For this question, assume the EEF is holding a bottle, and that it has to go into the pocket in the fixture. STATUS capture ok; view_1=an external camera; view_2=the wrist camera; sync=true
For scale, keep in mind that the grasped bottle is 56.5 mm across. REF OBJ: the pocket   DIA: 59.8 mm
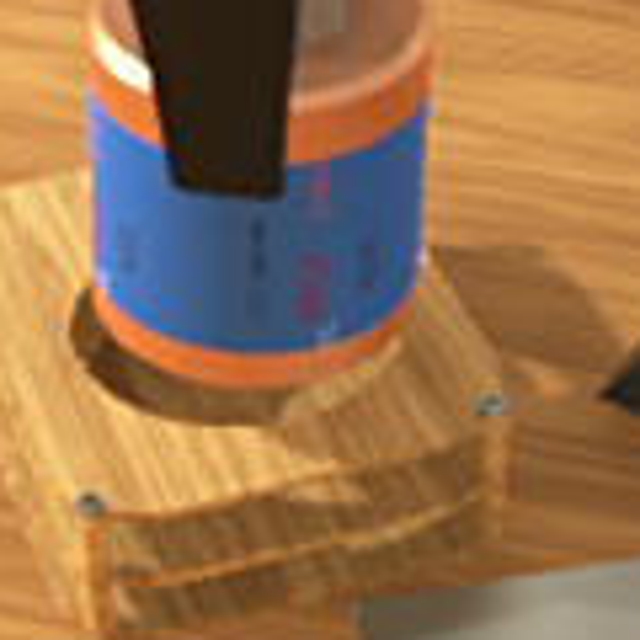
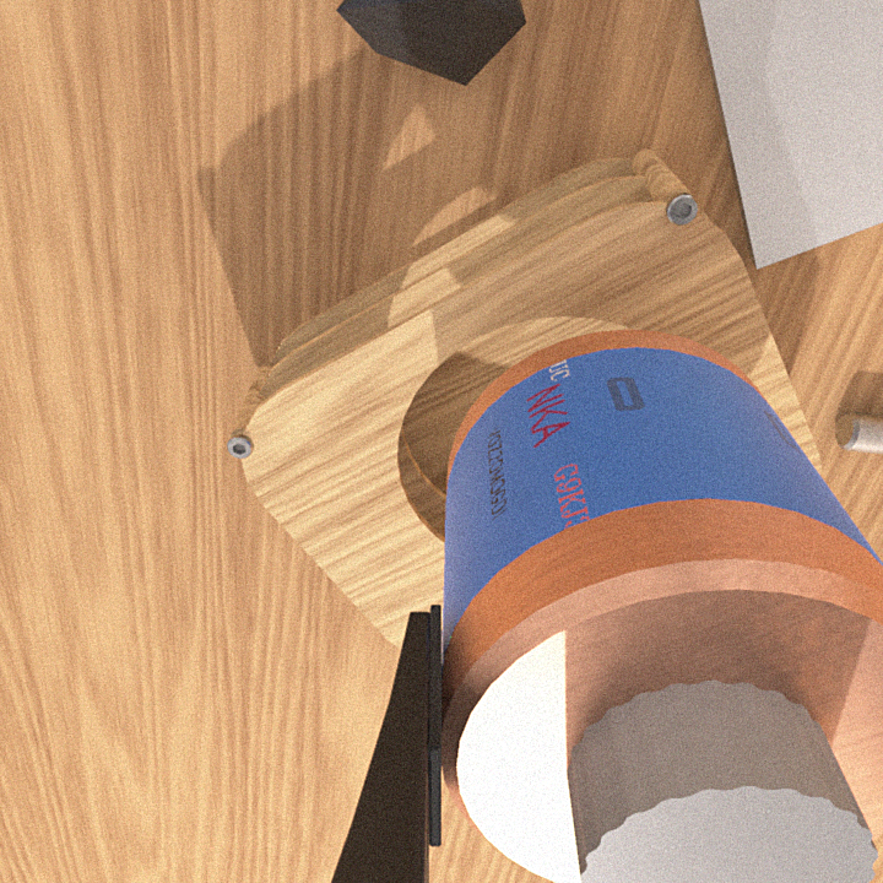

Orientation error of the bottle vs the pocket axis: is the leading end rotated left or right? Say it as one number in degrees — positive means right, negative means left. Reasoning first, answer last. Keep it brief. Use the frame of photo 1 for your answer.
Leading end at (253,293)
10 mm back along its center line: (254,247)
If it were straight, that would be at (251,247)
The difference has a component of 3.2 px right
At about 5.81 px/mm, that's 3.2 / 5.81 = 0.6 mm
Its rear end leans asin(0.6 / 10) = 3° that way, so its leading end points left
So: -3
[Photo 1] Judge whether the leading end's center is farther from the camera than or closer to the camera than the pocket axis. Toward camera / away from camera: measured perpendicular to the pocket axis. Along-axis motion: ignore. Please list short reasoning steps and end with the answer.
Photo 1: leading end at (253,293), pocket at (235,319)
Photo 2: leading end at (608,474), pocket at (552,459)
Let g be the gap along the axis, d the offset away from photo 1's camera, and s the offset to the right in photo 1
s ≈ 3.5 mm
In photo 1 it looks 4.3 mm out along the axis: 0.78 g + 0.62 d = 4.3
In photo 2 it looks 9.0 mm across the axis (right is positive): -1.0 d = 9.0
Solving: g = 12.7 mm, d = -9.0 mm
So: closer
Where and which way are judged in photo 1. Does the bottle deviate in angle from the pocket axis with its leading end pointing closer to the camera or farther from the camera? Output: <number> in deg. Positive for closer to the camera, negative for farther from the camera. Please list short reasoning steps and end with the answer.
Leading end at (253,293)
10 mm back along its center line: (254,247)
If it were straight, that would be at (251,247)
The difference has a component of 0.3 px farther from the camera
At about 3.49 px/mm, that's 0.3 / 3.49 = 0.1 mm
Its rear end leans asin(0.1 / 10) = 1° that way, so its leading end points closer to the camera
So: 1
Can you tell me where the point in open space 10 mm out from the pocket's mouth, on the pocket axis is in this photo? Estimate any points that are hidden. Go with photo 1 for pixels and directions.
(232,275)
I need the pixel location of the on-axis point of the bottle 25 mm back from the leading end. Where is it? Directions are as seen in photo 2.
(635,568)
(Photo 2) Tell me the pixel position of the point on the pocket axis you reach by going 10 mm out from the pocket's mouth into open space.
(558,490)
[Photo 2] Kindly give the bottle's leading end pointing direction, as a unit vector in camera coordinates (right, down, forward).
[0.02, -0.52, 0.86]
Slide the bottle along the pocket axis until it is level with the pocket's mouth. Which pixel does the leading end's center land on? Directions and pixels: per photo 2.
(596,434)
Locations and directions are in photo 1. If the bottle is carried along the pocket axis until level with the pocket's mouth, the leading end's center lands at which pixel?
(256,350)
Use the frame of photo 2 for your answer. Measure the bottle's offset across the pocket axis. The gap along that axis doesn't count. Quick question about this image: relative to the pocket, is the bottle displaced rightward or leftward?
It's displaced rightward.
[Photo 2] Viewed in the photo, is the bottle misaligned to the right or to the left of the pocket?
Right
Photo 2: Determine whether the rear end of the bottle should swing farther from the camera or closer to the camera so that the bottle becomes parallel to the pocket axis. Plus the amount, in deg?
3° farther
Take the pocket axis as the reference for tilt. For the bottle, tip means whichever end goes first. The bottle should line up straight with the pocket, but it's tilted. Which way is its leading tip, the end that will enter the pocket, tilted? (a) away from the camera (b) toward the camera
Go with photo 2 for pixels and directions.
a
